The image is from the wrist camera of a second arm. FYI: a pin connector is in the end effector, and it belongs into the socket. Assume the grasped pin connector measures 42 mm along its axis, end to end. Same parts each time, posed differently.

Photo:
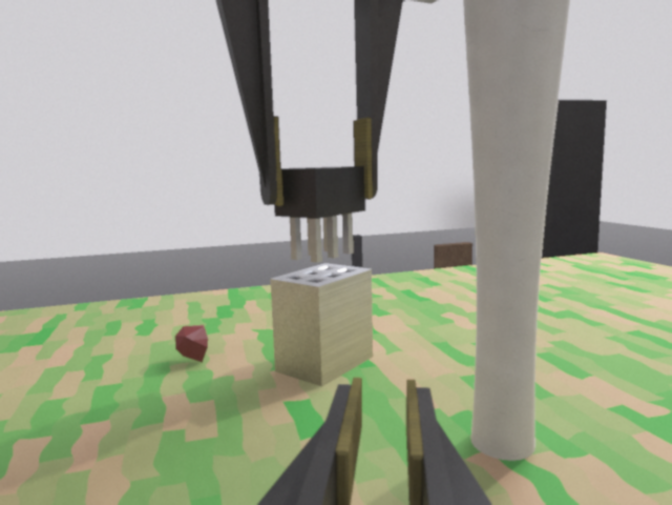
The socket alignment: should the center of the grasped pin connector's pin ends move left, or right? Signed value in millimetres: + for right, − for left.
-1
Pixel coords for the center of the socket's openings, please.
(322, 273)
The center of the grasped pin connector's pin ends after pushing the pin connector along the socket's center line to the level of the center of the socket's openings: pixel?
(323, 273)

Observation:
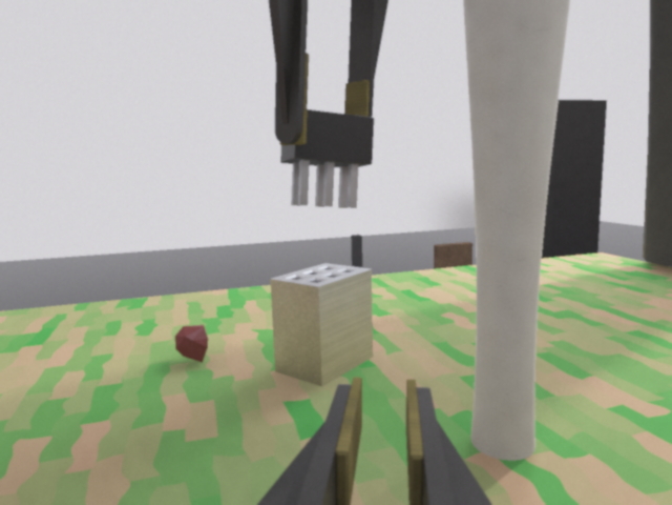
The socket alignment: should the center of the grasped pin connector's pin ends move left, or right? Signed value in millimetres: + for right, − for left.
-2
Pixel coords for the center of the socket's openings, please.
(322, 273)
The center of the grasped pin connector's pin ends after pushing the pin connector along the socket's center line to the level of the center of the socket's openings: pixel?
(325, 272)

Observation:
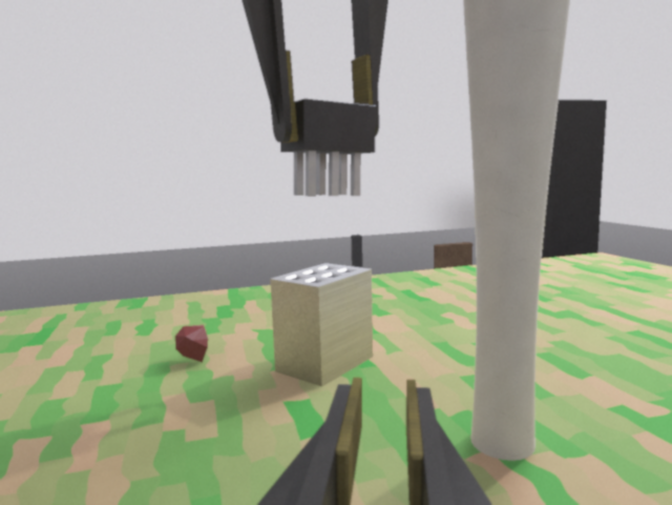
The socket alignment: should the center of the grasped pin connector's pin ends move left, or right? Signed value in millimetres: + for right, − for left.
-3
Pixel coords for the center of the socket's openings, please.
(322, 273)
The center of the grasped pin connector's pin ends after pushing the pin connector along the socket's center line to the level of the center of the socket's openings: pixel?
(329, 271)

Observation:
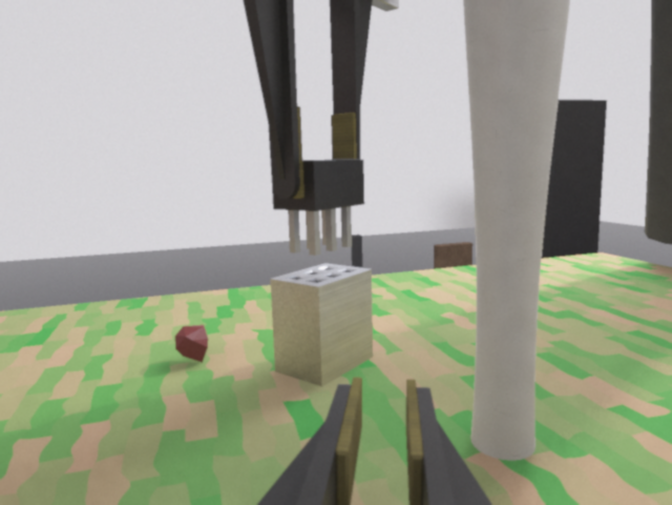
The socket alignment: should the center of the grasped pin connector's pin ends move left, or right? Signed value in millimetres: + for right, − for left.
0
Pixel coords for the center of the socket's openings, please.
(322, 273)
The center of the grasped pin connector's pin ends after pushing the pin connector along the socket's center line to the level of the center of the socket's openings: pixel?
(322, 273)

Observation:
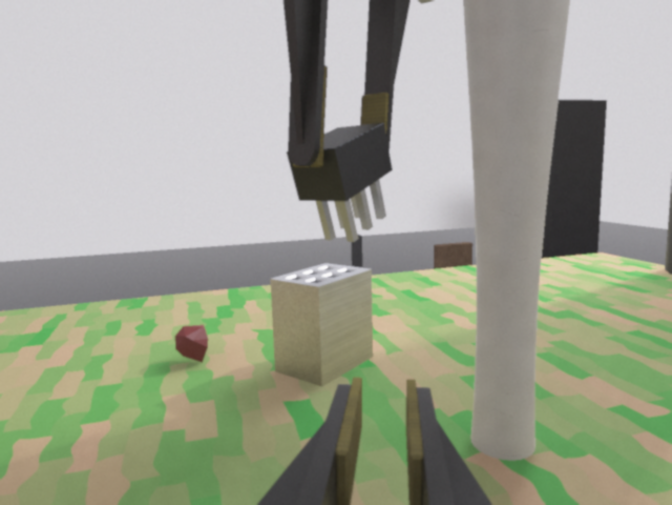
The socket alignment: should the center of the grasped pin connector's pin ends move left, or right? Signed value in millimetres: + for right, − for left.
-16
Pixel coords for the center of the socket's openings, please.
(322, 273)
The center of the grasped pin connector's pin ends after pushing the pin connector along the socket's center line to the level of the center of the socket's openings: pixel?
(357, 277)

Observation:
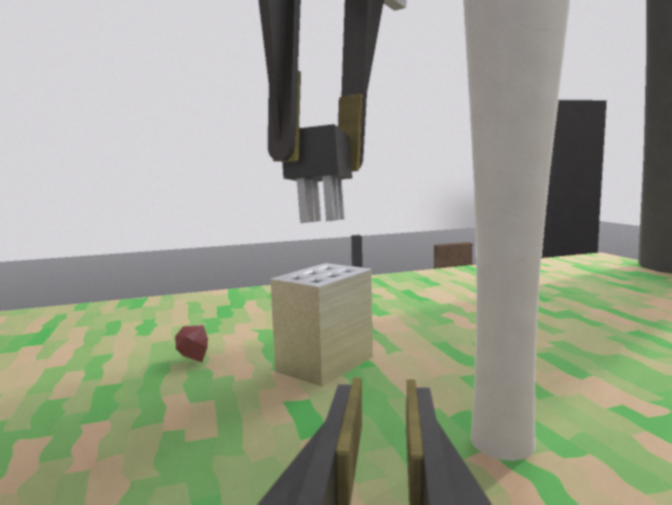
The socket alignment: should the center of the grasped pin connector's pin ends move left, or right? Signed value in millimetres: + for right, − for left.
-1
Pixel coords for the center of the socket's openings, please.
(322, 273)
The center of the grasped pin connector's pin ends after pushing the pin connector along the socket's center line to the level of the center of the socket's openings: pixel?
(325, 272)

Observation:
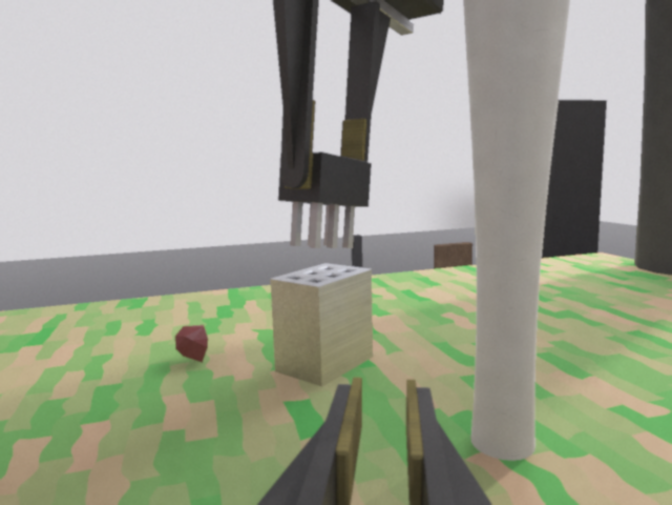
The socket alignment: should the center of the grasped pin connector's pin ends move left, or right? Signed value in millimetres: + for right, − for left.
0
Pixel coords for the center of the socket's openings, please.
(322, 273)
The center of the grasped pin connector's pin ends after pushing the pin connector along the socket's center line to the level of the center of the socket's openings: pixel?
(322, 273)
